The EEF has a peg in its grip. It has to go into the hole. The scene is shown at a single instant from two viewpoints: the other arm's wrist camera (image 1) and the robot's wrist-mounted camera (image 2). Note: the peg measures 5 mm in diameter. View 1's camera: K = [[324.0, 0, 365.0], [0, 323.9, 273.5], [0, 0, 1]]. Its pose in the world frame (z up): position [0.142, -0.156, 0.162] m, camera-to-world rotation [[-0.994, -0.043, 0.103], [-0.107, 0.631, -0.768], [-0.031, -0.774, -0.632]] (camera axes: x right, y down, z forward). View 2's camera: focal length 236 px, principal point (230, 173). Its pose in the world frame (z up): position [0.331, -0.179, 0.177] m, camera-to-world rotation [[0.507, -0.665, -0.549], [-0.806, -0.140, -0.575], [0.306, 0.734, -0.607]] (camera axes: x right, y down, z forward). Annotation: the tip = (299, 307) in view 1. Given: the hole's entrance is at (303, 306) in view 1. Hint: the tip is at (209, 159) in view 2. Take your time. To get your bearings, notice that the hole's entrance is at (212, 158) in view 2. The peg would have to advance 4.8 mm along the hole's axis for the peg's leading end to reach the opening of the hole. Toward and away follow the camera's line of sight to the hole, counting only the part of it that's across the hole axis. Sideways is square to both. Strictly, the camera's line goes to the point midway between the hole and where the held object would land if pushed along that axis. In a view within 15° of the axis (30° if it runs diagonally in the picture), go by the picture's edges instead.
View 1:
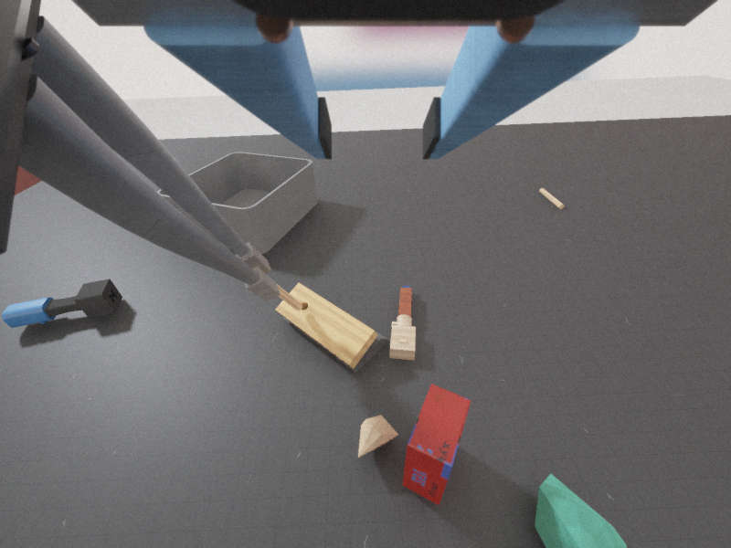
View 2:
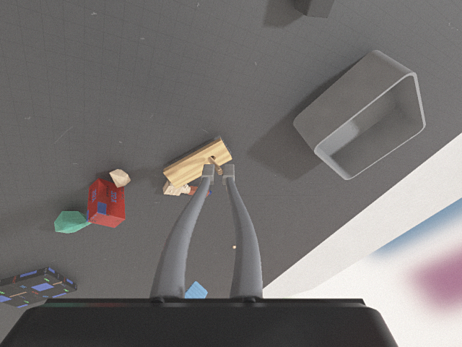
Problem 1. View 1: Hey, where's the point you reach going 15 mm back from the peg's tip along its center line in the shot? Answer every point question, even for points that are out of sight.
(283, 295)
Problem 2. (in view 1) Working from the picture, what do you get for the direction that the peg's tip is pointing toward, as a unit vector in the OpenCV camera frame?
[0.48, 0.56, 0.68]
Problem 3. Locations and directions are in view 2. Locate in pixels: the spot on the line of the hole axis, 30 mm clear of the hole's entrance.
(215, 173)
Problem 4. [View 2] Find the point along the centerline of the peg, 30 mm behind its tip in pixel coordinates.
(217, 168)
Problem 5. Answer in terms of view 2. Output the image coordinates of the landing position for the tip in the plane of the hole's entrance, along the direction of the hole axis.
(209, 157)
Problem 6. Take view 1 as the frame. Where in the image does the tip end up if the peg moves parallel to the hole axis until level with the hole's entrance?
(302, 310)
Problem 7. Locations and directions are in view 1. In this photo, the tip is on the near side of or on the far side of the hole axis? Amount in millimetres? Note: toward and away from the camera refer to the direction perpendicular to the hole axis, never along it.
near side, 2.3 mm
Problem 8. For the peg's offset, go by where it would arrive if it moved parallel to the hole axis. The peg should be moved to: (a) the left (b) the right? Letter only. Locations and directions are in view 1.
b
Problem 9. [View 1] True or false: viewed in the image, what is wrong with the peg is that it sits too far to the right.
False
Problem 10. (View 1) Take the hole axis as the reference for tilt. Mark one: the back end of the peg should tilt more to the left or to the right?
right
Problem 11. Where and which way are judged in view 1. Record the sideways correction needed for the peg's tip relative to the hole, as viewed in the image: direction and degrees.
Left, 6.3°
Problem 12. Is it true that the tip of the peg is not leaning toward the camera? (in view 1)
No
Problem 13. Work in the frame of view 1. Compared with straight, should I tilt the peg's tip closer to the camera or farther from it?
Farther from the camera.
